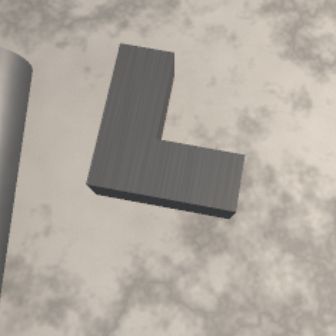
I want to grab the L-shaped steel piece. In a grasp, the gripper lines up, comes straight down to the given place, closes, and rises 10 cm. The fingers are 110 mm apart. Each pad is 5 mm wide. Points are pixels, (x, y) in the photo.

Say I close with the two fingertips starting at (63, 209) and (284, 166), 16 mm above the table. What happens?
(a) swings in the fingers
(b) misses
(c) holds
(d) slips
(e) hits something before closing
d
